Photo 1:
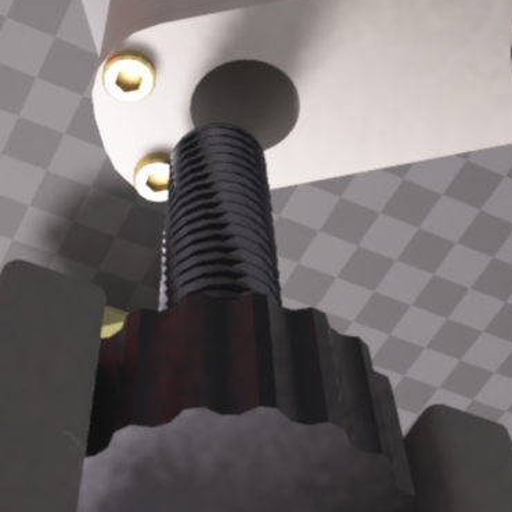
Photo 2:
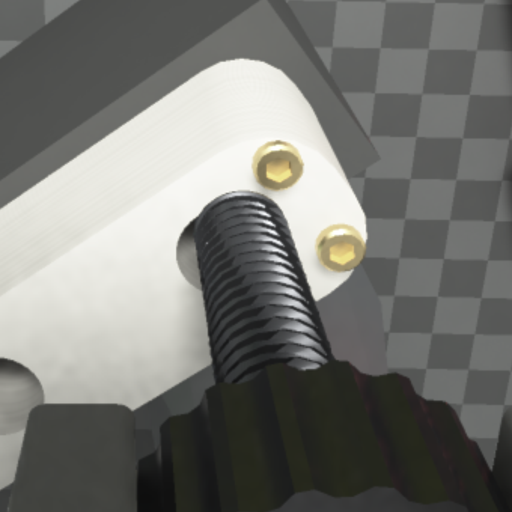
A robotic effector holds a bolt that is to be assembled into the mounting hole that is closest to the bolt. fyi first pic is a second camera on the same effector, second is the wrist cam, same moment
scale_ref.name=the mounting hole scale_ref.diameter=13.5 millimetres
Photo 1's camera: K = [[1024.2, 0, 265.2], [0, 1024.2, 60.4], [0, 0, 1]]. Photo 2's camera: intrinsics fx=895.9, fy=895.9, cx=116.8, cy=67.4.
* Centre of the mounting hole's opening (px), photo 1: (245, 107)
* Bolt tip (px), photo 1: (217, 163)
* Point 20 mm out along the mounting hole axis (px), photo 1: (252, 206)
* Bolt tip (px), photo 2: (240, 229)
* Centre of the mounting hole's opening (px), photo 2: (226, 252)
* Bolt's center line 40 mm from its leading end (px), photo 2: (302, 487)
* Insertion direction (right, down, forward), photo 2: [0.02, -0.34, 0.94]
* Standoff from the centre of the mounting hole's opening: 4.5 mm
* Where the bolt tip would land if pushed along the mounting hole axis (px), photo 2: (236, 212)
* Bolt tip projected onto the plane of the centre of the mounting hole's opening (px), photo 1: (217, 143)
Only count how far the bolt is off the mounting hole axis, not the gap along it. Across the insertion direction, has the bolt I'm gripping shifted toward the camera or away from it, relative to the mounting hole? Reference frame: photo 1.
It has shifted away from the camera.
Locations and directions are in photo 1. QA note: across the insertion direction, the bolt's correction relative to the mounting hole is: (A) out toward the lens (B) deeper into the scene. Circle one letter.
A
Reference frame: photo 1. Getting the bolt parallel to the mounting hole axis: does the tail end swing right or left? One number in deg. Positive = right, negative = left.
0.1
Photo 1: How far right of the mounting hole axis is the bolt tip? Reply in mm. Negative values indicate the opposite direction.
-3.7
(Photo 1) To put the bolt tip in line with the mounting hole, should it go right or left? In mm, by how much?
Right, 3.7 mm
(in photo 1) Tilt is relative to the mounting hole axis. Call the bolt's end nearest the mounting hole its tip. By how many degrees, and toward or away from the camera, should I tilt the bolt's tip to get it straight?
2.0 degrees, toward the camera.
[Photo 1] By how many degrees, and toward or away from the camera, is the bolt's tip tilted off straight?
2.0 degrees, away from the camera.
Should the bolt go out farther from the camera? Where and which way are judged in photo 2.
Yes
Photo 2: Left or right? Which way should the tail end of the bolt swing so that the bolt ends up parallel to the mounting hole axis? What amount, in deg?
Left, 0.6°
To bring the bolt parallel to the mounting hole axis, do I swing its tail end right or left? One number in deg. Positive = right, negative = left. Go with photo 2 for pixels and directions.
-0.6
